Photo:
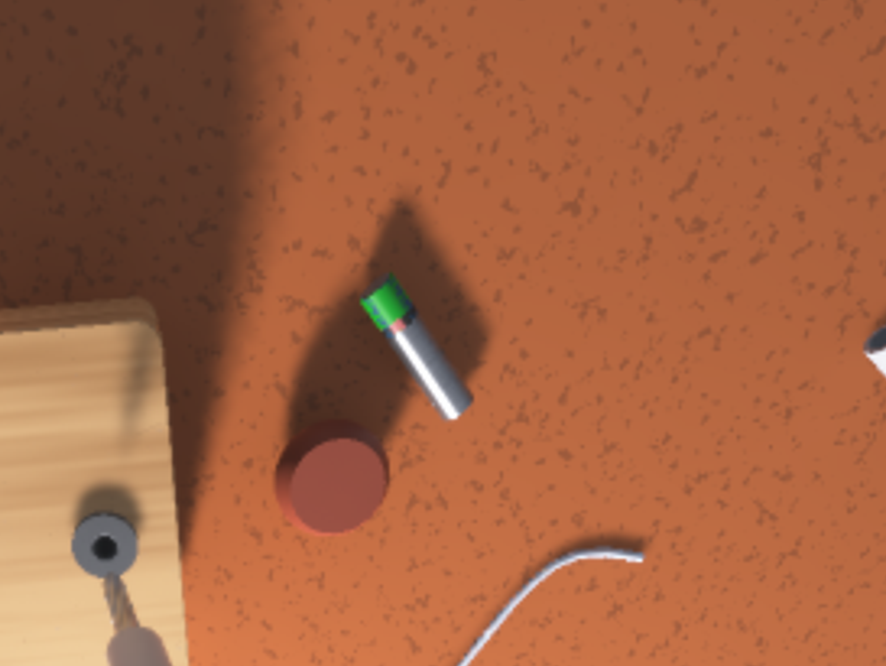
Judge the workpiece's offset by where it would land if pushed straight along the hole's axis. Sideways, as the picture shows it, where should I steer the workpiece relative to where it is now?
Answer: Further left
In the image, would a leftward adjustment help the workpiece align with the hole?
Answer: Yes
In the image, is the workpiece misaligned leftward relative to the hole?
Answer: No
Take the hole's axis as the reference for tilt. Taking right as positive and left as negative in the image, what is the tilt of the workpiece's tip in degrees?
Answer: -8°
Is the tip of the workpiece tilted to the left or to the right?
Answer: The tip is tilted to the left.
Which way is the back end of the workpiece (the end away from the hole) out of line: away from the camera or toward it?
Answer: Toward it
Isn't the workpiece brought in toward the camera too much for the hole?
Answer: No
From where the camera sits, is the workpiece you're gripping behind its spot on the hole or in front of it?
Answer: Behind
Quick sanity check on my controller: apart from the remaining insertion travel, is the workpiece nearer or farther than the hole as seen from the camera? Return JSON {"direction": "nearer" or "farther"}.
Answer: {"direction": "farther"}
